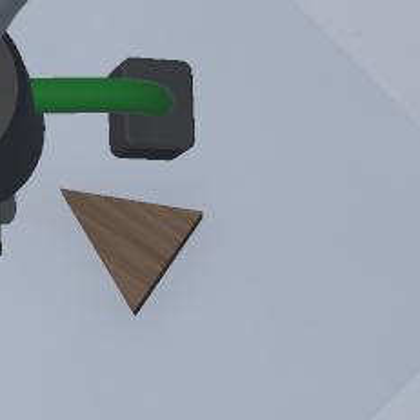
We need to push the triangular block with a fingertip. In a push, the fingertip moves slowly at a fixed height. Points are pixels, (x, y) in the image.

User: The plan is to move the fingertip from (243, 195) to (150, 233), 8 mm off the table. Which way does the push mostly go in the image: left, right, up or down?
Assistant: left

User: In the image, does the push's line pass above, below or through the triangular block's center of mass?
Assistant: Through it

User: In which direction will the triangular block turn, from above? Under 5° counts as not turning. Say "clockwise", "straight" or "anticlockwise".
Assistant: straight
